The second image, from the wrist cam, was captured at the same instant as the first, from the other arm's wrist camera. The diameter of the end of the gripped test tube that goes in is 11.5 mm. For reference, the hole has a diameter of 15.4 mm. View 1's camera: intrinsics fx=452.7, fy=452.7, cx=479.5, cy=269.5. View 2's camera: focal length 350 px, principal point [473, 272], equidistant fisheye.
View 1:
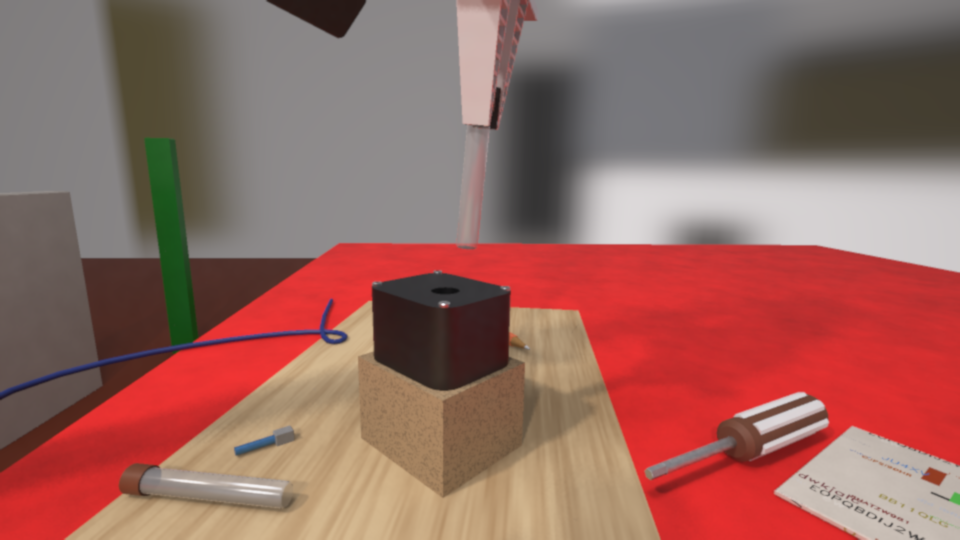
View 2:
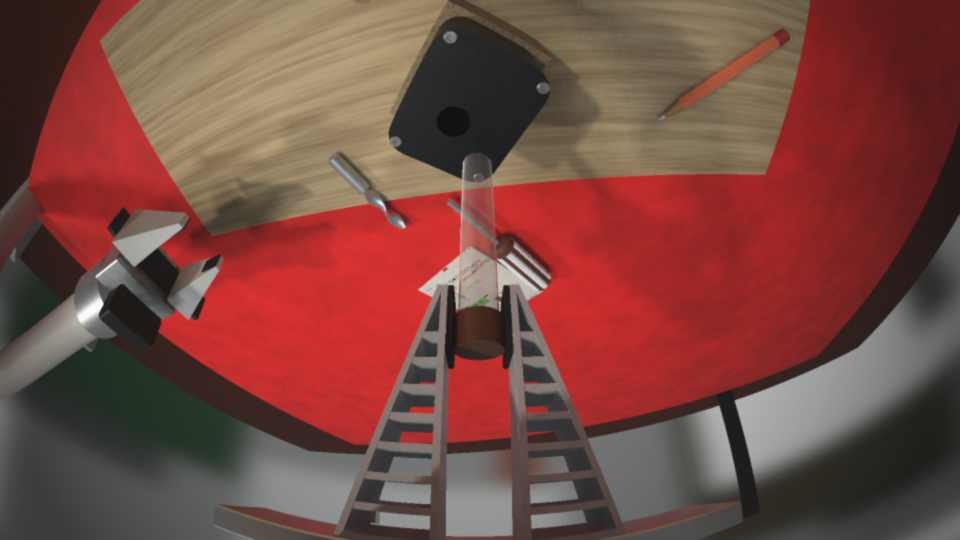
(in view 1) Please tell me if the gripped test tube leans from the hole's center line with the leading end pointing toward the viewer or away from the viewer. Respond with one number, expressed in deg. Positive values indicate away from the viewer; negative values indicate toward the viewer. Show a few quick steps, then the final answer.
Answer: If it were straight, the gripped test tube would be seen about 81° from end-on
It's seen about 79° from end-on
Its back end leans 81 - 79 = 2° toward the viewer, so its leading end points away from the viewer
Answer: 2
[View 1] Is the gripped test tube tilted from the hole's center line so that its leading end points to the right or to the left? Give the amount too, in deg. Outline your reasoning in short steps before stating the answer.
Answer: Leading end at [466, 247]
50 mm back along its center line: [476, 152]
If it were straight, that would be at [467, 151]
The difference has a component of 8.2 px to the right
At about 1.94 px/mm, that's 8.2 / 1.94 = 4.2 mm
Its back end leans asin(4.2 / 50) = 5° that way, so its leading end points to the left
Answer: Left, 5°
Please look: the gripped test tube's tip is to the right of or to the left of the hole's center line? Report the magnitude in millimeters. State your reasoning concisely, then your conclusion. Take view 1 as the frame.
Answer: Leading end at [466, 247], hole at [445, 290]
Gap along the axis ≈ 22.2 mm
Pushed straight in, it lands at [466, 287]
Its miss has a component of 20.8 px to the right
Scale that way ≈ 1.85 px/mm
Offset = 20.8 / 1.85 = 11.2 mm
Answer: Right, 11.2 mm
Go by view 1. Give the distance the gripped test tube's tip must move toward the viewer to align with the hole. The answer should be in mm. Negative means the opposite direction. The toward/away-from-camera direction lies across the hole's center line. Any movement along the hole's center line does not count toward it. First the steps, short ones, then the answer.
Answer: View 1: leading end at [466, 247], hole at [445, 290]
View 2: leading end at [477, 163], hole at [453, 122]
Let g be the gap along the axis, d the offset away from view 1's camera, and s the offset to the right in view 1
s ≈ 11.2 mm
In view 1 it looks 23.3 mm out along the axis: 0.97 g + 0.25 d - 0.01 s = 23.3
In view 2 it looks 11.2 mm across the axis (right is positive): 0.91 d + 0.41 s = 11.2
Solving: g = 22.3 mm, d = 7.3 mm
Answer: 7.3
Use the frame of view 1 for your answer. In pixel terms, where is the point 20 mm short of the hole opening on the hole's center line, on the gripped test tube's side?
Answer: [445, 253]
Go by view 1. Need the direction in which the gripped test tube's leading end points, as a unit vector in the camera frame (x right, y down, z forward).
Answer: [-0.10, 0.97, 0.23]
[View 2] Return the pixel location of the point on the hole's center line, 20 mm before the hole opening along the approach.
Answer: [451, 142]
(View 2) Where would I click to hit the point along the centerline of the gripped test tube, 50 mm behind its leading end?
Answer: [478, 259]
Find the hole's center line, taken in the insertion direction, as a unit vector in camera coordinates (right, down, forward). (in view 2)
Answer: [-0.01, -0.76, 0.65]
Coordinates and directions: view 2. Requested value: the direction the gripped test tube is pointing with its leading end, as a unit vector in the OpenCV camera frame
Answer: [0.00, -0.81, 0.58]
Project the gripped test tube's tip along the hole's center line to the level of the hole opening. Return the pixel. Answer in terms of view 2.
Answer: [476, 138]
